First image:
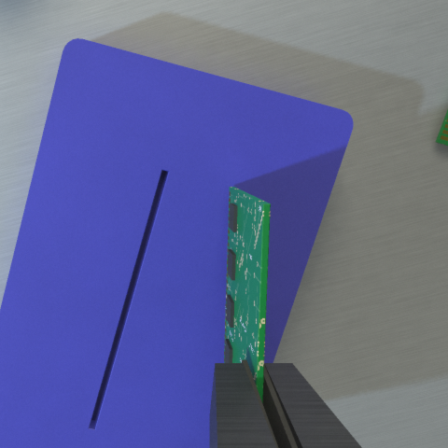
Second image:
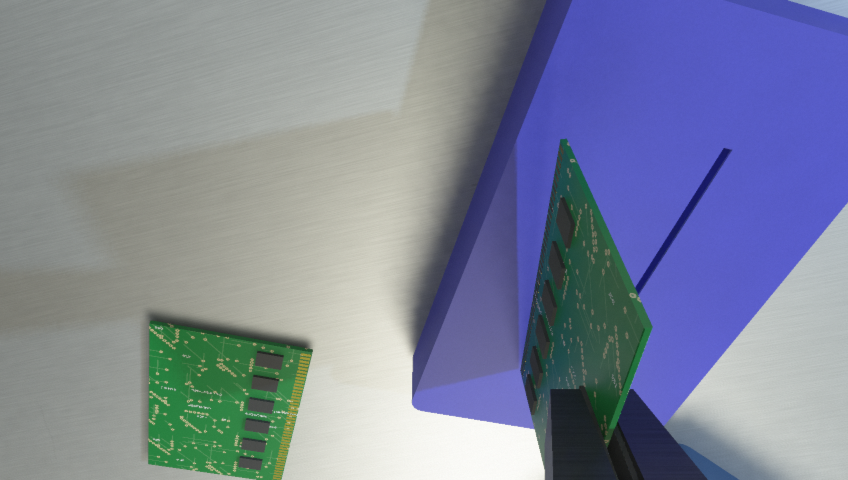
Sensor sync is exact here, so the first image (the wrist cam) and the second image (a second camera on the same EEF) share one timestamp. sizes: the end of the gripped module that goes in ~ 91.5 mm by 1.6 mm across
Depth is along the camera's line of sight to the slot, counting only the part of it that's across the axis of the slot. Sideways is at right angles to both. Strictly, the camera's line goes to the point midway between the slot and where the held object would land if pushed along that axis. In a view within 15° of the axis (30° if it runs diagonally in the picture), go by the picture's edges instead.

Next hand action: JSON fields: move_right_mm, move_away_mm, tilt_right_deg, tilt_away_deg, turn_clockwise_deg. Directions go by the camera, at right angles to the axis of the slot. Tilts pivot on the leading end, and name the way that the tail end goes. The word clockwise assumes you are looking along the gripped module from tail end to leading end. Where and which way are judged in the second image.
{"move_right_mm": 27.9, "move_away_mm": 17.5, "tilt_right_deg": -3, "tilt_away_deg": -6, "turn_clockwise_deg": 15}
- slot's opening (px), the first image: (127, 305)
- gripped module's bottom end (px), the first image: (227, 327)
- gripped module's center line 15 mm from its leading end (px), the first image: (233, 342)
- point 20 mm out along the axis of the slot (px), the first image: (130, 327)
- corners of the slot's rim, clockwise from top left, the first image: (160, 175), (167, 177), (96, 425), (90, 423)
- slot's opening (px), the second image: (644, 279)
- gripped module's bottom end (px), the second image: (539, 273)
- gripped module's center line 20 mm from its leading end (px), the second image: (556, 327)
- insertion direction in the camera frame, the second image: [0.00, -0.62, 0.78]
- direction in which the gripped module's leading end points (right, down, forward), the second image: [-0.09, -0.67, 0.73]
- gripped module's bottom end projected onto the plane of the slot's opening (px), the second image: (537, 264)
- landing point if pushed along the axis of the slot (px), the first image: (224, 323)
